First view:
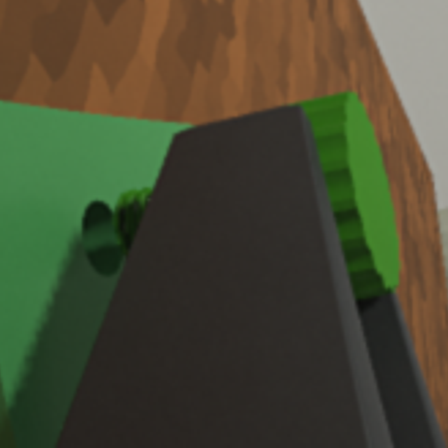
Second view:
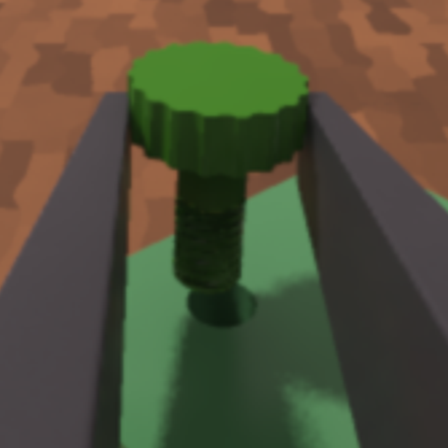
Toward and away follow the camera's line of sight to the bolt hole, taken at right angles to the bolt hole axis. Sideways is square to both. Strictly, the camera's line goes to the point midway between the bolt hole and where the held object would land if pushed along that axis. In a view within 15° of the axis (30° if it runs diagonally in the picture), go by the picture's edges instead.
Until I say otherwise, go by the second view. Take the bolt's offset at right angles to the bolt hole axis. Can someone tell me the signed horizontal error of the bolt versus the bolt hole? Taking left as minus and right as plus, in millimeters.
-2.7 mm

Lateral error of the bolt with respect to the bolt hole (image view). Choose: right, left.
Left

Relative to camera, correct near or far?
Far

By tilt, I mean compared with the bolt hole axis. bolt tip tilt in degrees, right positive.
-2

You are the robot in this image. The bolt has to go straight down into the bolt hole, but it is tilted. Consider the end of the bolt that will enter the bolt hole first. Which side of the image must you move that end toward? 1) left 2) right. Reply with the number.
2
